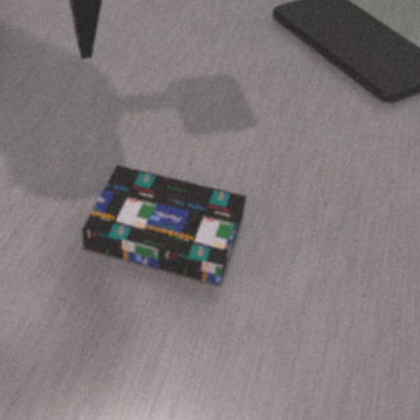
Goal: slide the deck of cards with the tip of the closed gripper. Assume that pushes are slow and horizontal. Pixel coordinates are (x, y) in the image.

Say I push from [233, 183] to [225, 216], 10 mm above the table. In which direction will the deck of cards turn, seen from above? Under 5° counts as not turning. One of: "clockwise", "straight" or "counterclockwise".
clockwise
